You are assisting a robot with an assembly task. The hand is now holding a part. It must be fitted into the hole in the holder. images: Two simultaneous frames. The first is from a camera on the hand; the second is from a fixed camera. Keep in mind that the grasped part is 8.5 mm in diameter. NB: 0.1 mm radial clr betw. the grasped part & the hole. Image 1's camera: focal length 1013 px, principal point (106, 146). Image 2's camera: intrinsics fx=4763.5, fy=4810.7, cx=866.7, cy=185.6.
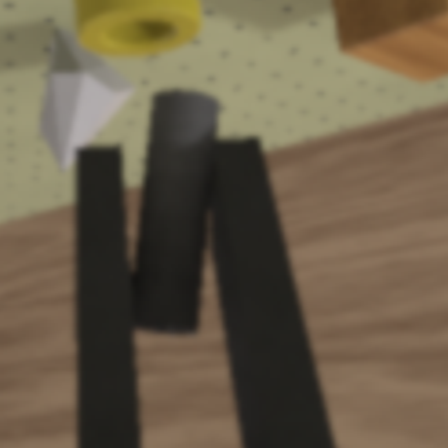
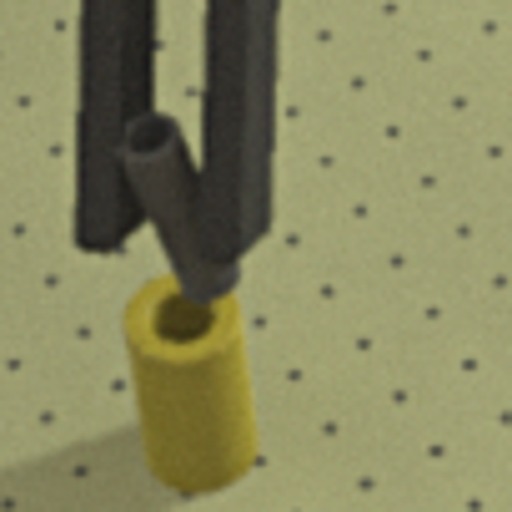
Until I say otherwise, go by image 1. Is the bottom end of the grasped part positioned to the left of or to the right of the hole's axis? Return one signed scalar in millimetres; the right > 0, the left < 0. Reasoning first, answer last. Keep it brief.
Leading end at (185, 100), hole at (139, 35)
Gap along the axis ≈ 8.9 mm
Pushed straight in, it lands at (178, 33)
Its miss has a component of 39.1 px to the right
Scale that way ≈ 7.97 px/mm
Offset = 39.1 / 7.97 = 4.9 mm
=> 4.9
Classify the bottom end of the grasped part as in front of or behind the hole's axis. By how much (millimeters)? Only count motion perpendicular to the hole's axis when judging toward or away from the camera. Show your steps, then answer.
Image 1: leading end at (185, 100), hole at (139, 35)
Image 2: leading end at (211, 278), hole at (181, 315)
Let g be the gap along the axis, d the offset away from image 1's camera, and s the offset to the right in image 1
s ≈ 4.9 mm
In image 1 it looks 8.5 mm out along the axis: 0.93 g + 0.37 d - 0.01 s = 8.5
In image 2 it looks 4.2 mm out along the axis: 0.64 g - 0.74 d - 0.2 s = 4.2
Solving: g = 8.9 mm, d = 0.7 mm
=> behind, 0.7 mm
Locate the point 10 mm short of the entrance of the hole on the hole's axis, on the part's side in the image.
(147, 111)
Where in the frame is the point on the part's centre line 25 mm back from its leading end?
(164, 304)
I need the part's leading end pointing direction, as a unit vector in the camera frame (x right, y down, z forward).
[0.12, -0.96, 0.26]
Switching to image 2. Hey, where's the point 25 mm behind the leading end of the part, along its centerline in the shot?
(155, 152)
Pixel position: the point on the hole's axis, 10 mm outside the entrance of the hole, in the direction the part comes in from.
(174, 267)
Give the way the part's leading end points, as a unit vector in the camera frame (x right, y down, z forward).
[0.19, 0.66, 0.73]
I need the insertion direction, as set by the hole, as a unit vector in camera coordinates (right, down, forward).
[-0.01, 0.65, 0.76]
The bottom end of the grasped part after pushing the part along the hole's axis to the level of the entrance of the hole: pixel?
(217, 321)
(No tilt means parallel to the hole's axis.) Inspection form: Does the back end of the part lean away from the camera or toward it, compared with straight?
The back end leans 4° away from the camera.
